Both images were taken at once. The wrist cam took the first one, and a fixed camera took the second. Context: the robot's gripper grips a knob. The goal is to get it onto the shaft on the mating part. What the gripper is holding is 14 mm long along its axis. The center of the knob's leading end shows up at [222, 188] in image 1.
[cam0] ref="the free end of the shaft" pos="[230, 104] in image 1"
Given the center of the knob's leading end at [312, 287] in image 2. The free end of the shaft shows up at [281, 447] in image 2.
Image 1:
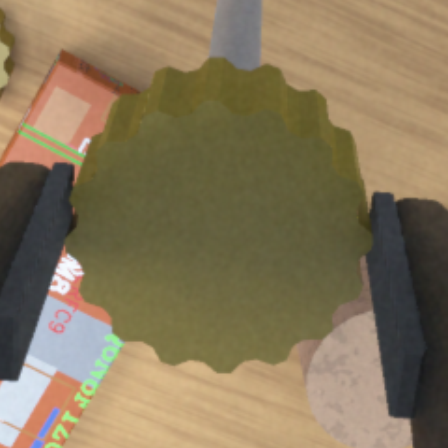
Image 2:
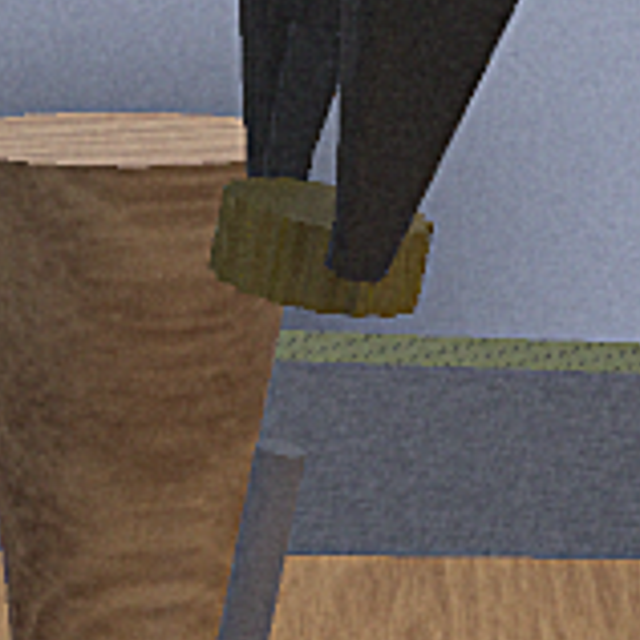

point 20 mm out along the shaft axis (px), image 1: [225, 163]
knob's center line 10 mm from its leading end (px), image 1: [219, 228]
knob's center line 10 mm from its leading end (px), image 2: [324, 227]
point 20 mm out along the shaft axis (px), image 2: [304, 328]
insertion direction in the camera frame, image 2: [-0.19, 0.97, 0.13]
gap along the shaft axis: 27 mm
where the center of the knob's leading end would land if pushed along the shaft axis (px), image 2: [281, 447]
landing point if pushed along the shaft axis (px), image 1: [230, 104]
